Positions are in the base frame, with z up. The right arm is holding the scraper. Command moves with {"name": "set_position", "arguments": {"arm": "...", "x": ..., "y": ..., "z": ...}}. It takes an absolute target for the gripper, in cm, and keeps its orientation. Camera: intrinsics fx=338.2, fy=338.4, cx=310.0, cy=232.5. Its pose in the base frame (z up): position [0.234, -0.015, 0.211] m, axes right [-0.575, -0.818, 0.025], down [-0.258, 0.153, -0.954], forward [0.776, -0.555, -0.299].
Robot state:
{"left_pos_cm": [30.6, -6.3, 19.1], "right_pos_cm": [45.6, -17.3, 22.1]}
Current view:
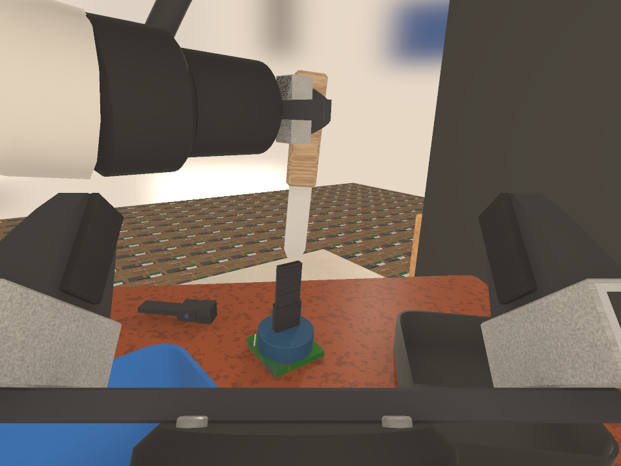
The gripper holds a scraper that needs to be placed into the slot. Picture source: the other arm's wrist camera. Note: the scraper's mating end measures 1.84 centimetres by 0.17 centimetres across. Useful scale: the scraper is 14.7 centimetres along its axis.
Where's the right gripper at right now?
[45.6, -17.3, 22.1]
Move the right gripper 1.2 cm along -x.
{"name": "set_position", "arguments": {"arm": "right", "x": 44.4, "y": -17.3, "z": 22.1}}
